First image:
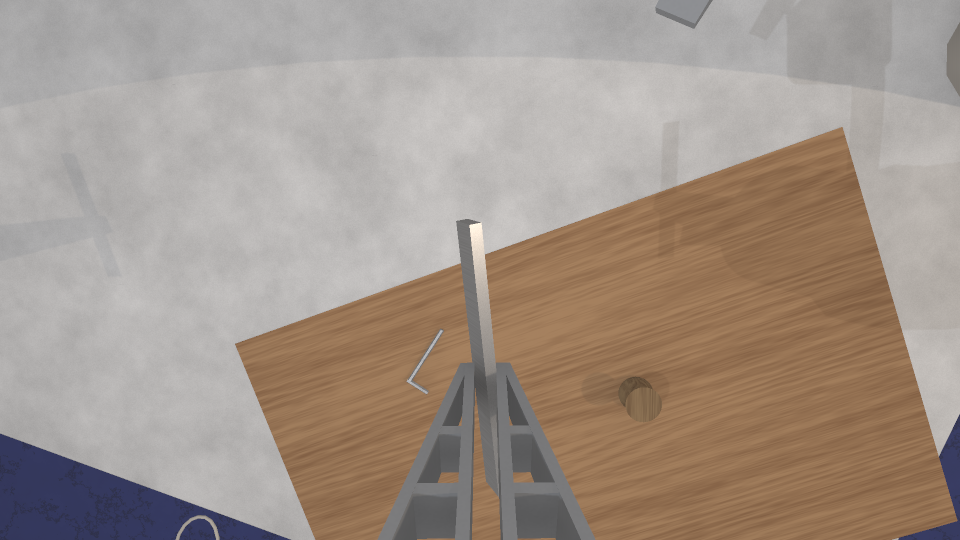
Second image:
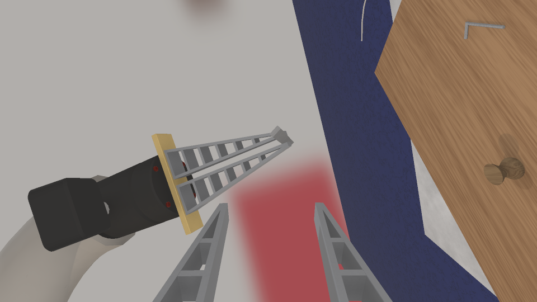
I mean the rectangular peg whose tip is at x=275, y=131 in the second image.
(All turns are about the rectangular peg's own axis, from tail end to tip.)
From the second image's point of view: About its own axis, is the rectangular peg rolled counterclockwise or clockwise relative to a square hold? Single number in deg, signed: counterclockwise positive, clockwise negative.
26.7
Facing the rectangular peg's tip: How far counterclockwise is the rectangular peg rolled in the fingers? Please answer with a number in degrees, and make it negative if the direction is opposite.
26.7
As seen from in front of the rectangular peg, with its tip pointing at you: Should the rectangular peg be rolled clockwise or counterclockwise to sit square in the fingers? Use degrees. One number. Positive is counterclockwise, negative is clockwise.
-26.7
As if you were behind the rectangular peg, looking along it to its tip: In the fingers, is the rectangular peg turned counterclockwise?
no
